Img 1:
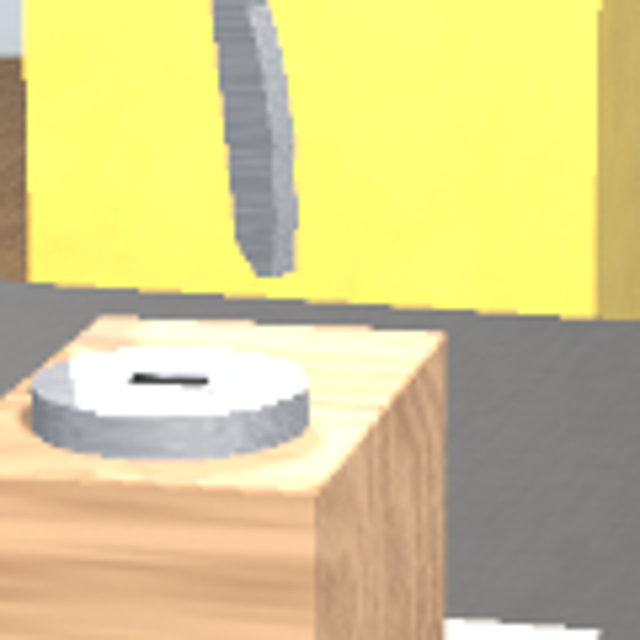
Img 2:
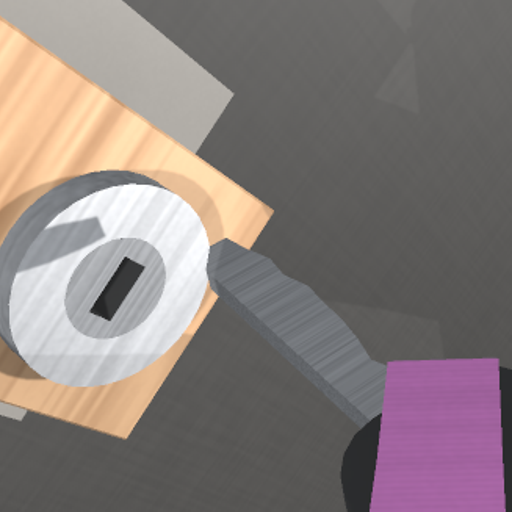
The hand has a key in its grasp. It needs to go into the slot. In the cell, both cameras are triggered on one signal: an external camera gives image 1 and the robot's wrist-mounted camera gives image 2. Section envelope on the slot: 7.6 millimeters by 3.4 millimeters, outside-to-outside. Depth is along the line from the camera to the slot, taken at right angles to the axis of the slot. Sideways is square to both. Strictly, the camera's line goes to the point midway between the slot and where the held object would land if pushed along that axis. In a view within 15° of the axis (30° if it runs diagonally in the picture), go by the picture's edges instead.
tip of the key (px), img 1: (275, 274)
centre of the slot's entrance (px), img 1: (168, 380)
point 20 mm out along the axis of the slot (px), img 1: (165, 170)
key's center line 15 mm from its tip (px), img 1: (259, 114)
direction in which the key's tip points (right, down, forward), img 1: [0.14, 0.97, 0.20]
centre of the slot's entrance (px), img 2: (117, 289)
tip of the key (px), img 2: (220, 251)
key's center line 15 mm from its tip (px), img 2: (300, 322)
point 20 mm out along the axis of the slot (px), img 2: (221, 370)
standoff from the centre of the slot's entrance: 10.6 mm
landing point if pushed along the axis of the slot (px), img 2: (165, 214)
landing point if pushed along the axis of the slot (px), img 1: (276, 385)
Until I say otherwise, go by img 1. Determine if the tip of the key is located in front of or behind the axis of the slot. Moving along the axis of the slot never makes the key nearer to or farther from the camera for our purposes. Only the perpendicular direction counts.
in front
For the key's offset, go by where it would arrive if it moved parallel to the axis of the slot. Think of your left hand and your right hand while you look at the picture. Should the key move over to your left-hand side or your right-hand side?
It should move over to the left-hand side.
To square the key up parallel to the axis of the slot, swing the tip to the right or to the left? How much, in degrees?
5.3° left
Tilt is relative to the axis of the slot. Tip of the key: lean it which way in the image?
Left
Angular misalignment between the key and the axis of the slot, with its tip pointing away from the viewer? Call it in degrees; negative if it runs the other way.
-1.5
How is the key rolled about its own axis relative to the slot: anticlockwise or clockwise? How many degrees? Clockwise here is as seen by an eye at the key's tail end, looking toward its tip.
33.7° clockwise
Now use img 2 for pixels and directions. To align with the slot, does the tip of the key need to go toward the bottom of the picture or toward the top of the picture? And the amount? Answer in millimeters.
10.2 mm down
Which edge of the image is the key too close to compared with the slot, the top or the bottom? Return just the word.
top
